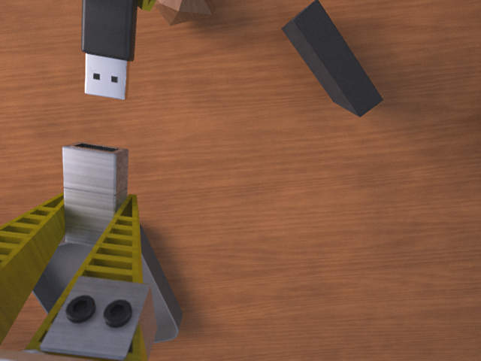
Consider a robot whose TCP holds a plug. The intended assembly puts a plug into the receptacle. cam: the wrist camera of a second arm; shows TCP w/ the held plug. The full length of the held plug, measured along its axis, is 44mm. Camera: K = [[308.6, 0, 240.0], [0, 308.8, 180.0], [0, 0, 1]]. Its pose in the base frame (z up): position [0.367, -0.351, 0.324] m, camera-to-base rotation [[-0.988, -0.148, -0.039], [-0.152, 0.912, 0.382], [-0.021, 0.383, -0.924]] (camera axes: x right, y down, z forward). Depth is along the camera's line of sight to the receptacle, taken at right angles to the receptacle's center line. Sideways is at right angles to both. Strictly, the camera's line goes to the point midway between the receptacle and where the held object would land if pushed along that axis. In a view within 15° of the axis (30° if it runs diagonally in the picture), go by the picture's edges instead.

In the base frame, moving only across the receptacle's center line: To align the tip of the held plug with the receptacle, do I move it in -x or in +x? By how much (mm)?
+x, 0.3 mm
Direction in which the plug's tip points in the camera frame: [-0.16, 0.95, 0.27]

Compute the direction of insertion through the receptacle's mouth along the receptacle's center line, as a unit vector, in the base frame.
[-0.02, 1.00, 0.10]

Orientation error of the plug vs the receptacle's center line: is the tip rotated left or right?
Left

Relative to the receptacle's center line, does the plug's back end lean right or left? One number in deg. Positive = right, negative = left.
1.9
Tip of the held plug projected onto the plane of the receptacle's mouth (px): (106, 143)

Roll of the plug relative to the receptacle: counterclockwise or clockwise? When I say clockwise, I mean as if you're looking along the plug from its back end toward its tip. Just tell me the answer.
Counterclockwise
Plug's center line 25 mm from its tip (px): (110, 11)

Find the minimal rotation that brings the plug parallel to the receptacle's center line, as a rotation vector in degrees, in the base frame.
[-1, 0, 1]

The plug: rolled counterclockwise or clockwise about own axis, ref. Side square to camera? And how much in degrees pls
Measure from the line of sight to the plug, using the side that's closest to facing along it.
Clockwise, 16.0°

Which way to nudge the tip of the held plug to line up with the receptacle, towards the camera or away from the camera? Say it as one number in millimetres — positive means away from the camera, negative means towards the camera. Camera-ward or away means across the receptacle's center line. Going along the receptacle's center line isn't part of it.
-6.0

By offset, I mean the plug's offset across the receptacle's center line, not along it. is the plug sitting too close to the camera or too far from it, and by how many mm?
too far from the camera, 6.0 mm
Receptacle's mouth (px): (96, 147)

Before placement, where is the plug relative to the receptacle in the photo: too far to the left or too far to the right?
It's too far to the right.

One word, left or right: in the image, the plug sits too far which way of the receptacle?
right
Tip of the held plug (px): (106, 96)
